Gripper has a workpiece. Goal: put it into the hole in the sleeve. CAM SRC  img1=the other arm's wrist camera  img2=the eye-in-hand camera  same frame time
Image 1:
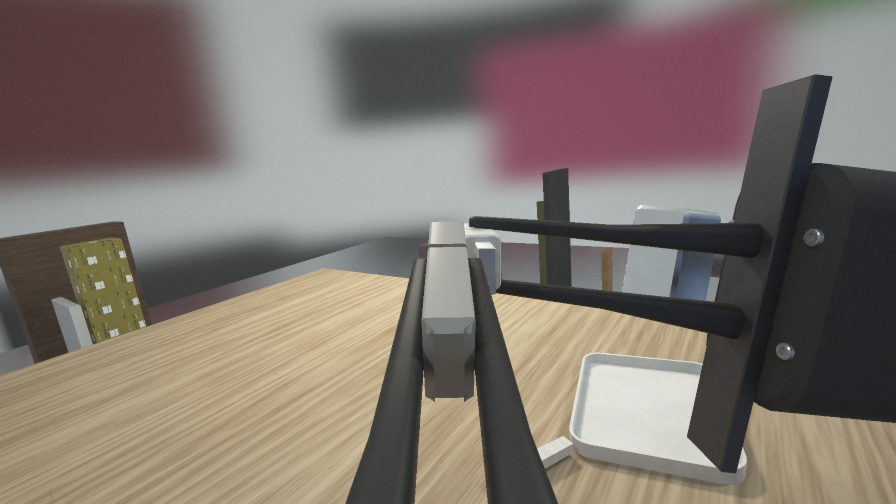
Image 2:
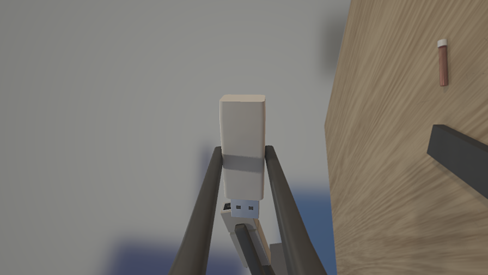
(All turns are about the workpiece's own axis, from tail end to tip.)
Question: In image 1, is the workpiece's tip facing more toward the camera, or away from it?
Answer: Toward

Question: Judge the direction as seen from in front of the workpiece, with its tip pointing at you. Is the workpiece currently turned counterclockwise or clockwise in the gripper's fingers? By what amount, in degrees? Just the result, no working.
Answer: Counterclockwise, 7.5°

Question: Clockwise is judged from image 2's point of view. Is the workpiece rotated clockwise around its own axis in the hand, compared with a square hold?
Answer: Yes
